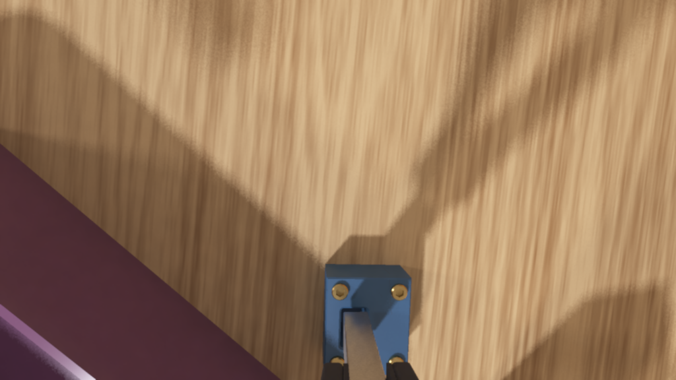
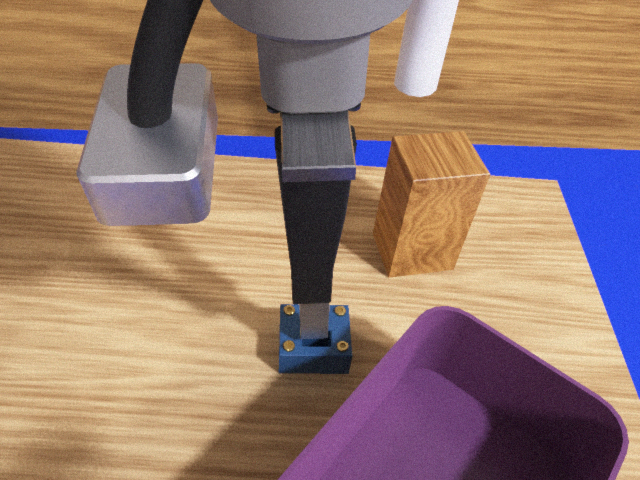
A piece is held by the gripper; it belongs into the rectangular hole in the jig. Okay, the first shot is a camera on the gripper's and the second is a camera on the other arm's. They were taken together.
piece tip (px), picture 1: (355, 331)
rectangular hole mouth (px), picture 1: (353, 328)
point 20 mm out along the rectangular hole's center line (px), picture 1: (360, 354)
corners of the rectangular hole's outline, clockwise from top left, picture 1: (341, 308), (367, 308), (366, 348), (340, 348)
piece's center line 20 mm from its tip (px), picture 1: (359, 355)
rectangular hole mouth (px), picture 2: (316, 337)
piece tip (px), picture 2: (313, 331)
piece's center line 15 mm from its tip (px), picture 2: (313, 317)
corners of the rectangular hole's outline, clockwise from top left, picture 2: (301, 329), (330, 329), (331, 345), (302, 345)
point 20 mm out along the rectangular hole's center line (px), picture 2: (318, 317)
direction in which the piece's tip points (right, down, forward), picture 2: [-0.01, 0.63, 0.78]
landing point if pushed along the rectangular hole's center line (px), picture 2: (313, 337)
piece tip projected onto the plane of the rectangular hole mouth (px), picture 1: (353, 324)

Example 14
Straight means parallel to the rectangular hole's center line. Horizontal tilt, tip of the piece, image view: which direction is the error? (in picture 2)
Right

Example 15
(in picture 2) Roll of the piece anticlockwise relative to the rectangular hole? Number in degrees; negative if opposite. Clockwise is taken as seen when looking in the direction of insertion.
2

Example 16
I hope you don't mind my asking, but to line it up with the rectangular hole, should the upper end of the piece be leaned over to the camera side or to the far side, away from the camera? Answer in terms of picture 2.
Far side

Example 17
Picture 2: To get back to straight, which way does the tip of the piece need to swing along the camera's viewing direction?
Toward the camera
